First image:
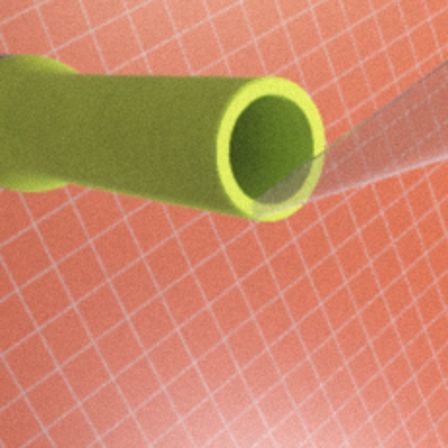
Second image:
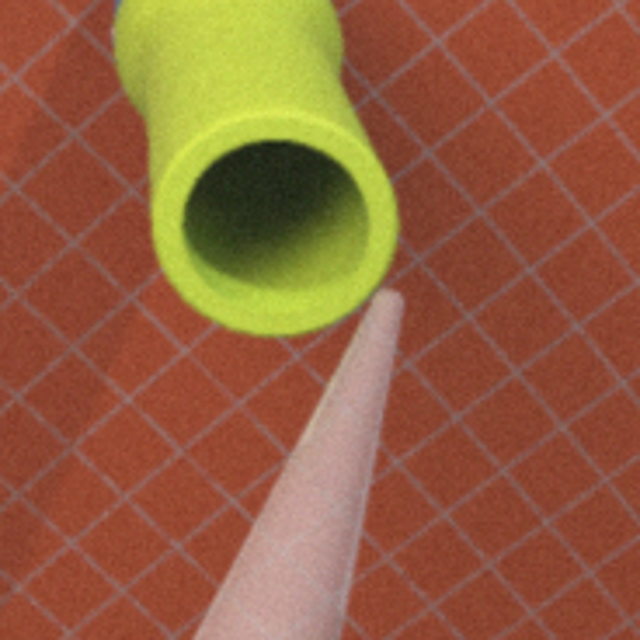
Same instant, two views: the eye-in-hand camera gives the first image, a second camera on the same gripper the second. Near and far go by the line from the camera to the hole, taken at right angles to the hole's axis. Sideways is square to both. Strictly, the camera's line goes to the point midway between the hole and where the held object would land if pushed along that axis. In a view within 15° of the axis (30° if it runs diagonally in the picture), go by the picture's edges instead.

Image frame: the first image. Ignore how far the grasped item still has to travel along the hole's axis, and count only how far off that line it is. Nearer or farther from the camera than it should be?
nearer
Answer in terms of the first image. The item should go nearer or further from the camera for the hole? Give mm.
Further, 5.3 mm.
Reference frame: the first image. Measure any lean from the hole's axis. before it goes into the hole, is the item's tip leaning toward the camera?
no
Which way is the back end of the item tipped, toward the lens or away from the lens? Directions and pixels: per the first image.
Toward the lens
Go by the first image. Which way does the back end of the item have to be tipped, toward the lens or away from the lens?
Away from the lens
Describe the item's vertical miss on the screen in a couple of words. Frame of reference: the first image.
Too far down
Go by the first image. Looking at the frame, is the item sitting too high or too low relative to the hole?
Too low
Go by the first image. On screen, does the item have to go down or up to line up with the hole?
Up
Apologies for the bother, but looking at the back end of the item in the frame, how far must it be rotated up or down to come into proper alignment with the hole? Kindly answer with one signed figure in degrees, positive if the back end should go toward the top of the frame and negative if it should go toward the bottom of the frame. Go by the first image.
-18.3°
